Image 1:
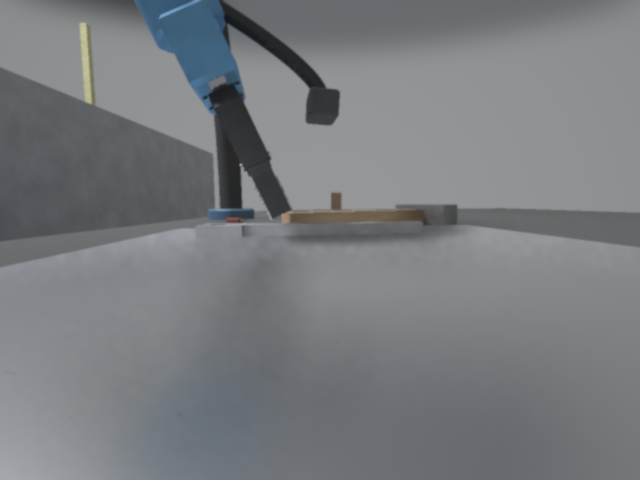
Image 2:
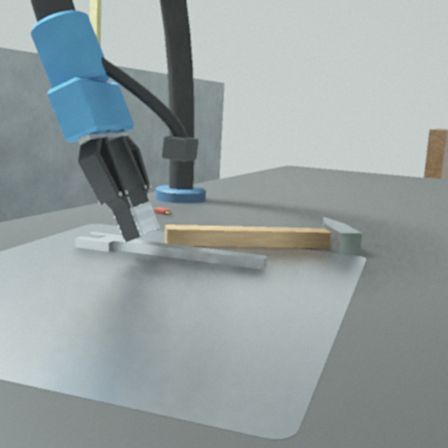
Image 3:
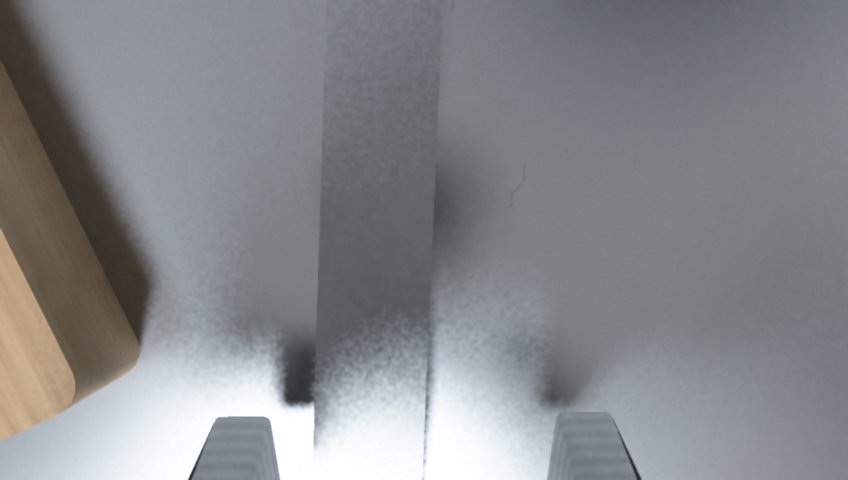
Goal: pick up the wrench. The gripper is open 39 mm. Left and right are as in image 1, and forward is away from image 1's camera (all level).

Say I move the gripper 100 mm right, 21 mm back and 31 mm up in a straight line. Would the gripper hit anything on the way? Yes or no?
No
